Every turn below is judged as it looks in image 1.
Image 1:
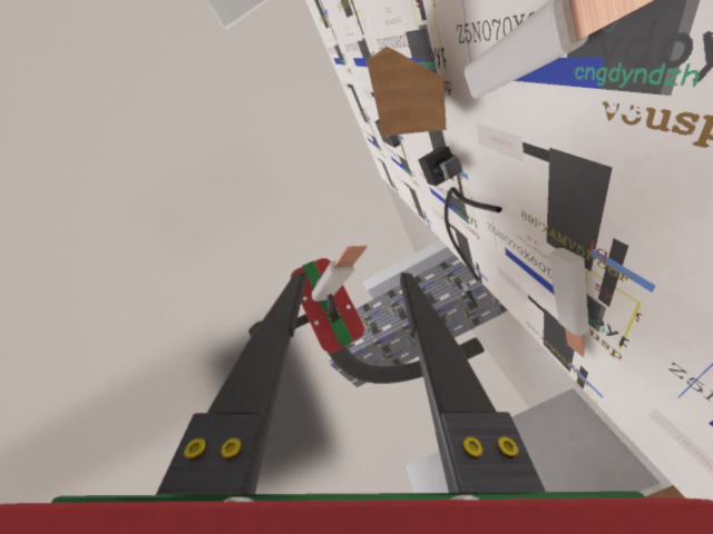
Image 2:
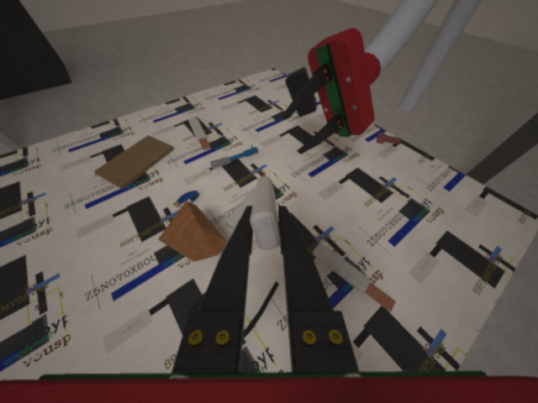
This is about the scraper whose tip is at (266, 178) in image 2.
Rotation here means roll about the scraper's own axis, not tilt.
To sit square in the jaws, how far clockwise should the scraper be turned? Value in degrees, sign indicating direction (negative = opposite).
-15
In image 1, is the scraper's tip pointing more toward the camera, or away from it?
toward
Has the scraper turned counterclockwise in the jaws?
no
